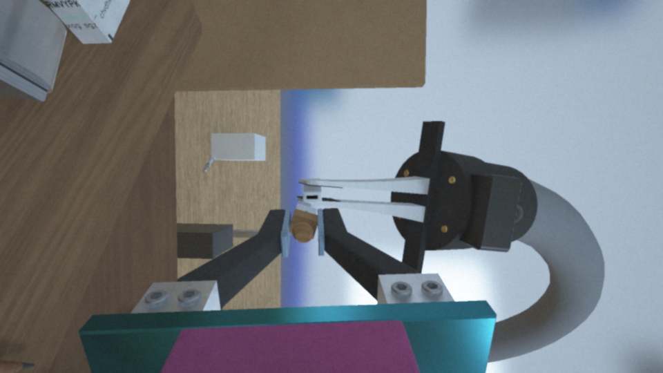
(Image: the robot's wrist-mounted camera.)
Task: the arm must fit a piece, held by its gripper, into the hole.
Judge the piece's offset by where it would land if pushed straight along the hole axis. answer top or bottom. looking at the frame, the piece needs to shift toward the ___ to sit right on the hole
top
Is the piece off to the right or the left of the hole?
It's off to the left.
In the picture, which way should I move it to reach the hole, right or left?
right
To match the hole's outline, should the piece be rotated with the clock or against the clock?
against
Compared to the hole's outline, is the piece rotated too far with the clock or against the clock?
with
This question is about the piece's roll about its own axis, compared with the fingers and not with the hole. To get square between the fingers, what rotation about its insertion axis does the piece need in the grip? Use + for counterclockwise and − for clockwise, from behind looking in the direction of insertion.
18°
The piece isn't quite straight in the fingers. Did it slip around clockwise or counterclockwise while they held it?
It slipped around clockwise, 18 degrees.
